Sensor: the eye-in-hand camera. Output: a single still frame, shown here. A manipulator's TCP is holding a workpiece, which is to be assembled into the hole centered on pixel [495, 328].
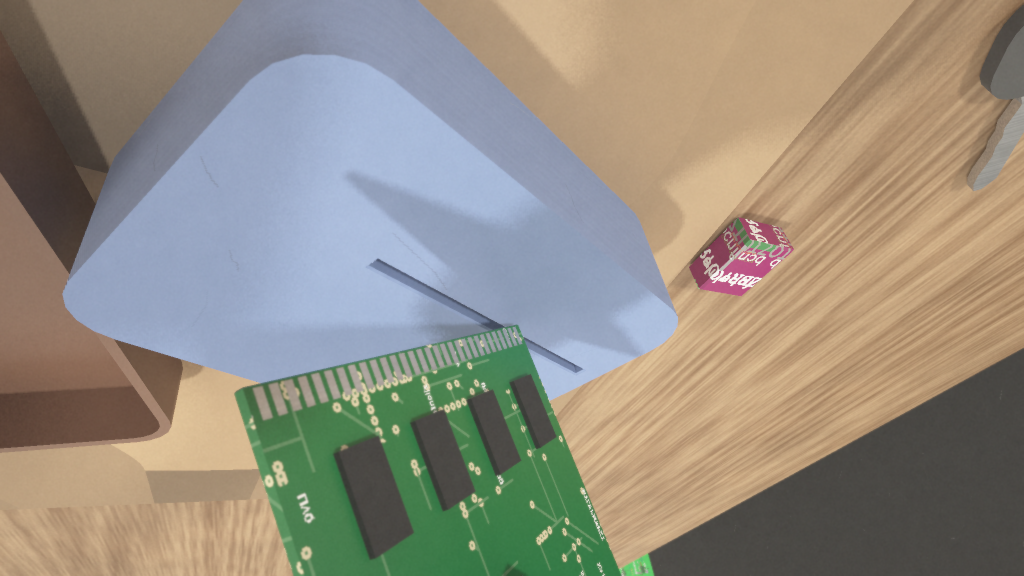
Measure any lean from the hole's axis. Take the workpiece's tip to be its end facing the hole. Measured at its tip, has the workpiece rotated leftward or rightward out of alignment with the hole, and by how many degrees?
Leftward, 14.2°
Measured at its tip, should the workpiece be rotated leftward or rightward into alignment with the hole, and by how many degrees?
Rightward, 14.2°
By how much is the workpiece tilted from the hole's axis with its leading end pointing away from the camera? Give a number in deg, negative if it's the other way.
-26.1
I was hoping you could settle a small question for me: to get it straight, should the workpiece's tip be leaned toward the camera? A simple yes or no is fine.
No
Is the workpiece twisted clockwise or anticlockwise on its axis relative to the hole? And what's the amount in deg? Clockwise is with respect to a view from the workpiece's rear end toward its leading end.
0.5 deg clockwise
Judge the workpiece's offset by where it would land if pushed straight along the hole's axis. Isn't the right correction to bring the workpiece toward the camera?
No
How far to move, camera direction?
22.1 mm away from the camera.
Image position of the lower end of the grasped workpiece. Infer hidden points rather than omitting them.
(418, 347)
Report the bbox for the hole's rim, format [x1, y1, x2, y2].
[370, 261, 583, 374]
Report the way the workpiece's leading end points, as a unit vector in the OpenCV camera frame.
[-0.38, -0.91, 0.15]
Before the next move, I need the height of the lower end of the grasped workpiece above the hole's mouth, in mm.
16.0
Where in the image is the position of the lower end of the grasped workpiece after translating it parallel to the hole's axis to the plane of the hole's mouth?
(412, 266)
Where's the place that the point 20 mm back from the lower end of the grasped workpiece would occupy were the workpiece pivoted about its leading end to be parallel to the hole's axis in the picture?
(427, 476)
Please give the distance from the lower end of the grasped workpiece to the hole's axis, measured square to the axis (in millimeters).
26.0
